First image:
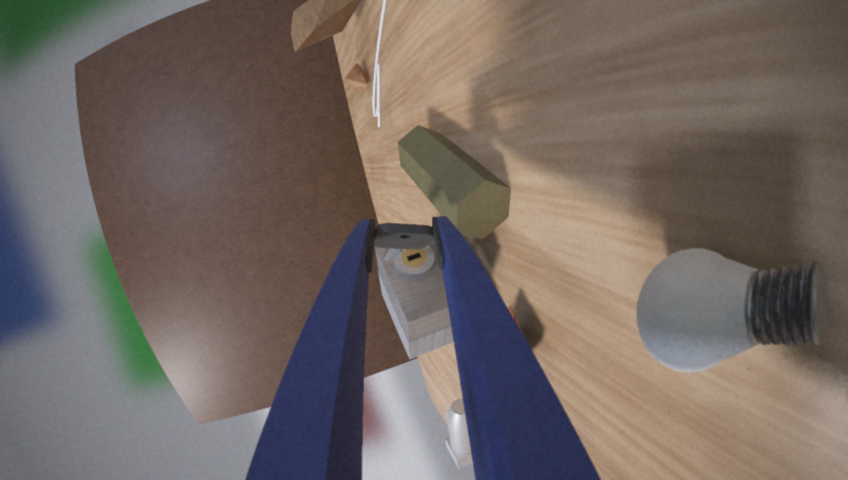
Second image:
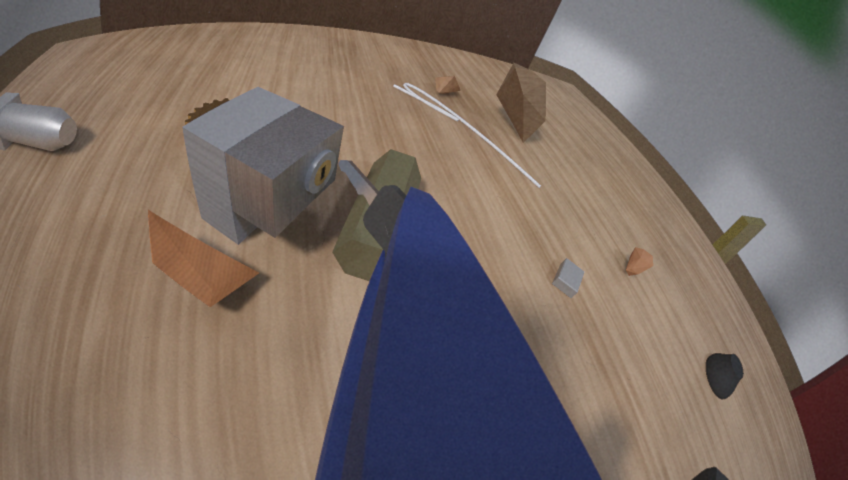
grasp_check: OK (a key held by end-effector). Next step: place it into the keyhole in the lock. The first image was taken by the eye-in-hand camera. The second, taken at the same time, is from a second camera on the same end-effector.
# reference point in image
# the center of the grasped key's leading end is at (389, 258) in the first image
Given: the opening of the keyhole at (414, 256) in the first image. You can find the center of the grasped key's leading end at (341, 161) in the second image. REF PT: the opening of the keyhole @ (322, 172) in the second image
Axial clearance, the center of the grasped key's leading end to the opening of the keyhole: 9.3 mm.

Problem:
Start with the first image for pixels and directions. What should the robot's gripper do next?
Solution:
Swing the key's tail end 11° left and 21° to the far side, pivoting on its tip. Turn it 19° counterclockwise, as seen from its tail end. Shift the key 11.1 mm right and 6.6 mm to the far side. Then push it straight in.
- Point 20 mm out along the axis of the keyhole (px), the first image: (414, 230)
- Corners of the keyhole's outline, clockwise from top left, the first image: (406, 256), (419, 252), (421, 257), (408, 261)
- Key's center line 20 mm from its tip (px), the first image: (397, 246)
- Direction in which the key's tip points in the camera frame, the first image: [-0.25, 0.30, 0.92]
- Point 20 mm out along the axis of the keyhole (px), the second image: (362, 193)
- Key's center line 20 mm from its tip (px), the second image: (371, 196)
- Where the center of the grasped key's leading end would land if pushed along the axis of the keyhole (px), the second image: (322, 151)
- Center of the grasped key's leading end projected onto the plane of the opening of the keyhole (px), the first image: (391, 269)
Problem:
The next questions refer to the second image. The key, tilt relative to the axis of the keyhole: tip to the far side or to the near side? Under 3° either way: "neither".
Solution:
Far side
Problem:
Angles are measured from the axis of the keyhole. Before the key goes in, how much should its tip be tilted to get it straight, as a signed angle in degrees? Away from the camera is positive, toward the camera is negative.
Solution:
-15°
